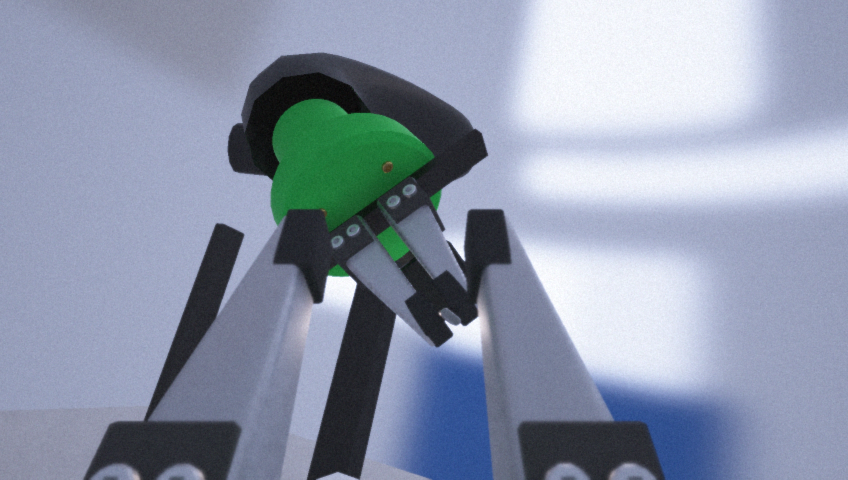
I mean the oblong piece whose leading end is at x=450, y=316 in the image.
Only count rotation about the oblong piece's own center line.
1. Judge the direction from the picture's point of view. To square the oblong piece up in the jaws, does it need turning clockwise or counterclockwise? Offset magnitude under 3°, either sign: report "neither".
Clockwise
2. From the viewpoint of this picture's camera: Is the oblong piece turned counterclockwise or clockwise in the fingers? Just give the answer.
Counterclockwise
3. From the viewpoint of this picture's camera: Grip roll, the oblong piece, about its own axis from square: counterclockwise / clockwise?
Counterclockwise
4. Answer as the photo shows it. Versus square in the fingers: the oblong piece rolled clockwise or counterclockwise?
Counterclockwise
